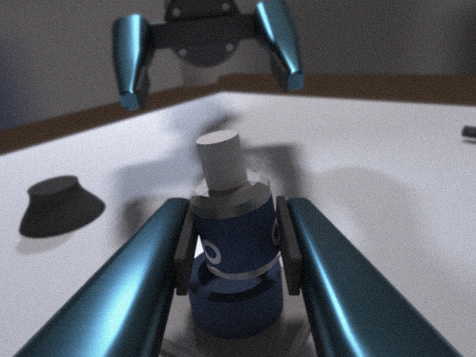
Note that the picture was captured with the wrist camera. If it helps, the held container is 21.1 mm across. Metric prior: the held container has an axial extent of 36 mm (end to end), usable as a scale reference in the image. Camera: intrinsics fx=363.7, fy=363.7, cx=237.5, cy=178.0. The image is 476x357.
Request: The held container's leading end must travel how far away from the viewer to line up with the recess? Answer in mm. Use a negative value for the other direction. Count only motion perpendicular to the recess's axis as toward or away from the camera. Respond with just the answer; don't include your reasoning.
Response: 8.7
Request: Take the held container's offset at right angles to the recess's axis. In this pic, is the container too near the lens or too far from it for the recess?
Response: Too near
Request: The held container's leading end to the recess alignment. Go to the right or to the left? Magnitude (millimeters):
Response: Left, 4.1 mm
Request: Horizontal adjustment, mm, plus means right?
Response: -4.1 mm
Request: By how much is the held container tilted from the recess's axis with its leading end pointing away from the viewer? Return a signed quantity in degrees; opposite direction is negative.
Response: -1.5
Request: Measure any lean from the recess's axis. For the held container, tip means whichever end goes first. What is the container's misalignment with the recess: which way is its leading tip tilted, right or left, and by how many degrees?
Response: Right, 5.1 degrees
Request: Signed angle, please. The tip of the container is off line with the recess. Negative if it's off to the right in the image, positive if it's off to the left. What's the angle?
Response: -5.1°
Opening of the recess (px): [232, 268]
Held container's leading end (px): [245, 260]
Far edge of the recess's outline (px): [230, 248]
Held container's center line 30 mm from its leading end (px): [222, 160]
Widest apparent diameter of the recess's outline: 71 px
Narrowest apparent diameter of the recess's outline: 44 px
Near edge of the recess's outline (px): [235, 292]
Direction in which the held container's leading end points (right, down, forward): [0.20, 0.91, 0.37]
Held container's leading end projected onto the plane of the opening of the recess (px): [248, 285]
